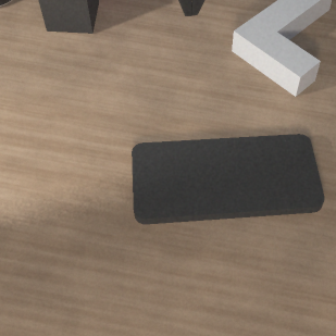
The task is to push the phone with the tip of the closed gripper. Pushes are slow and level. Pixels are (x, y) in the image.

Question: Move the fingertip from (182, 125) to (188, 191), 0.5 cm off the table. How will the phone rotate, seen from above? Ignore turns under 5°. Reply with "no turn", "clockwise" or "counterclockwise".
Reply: counterclockwise
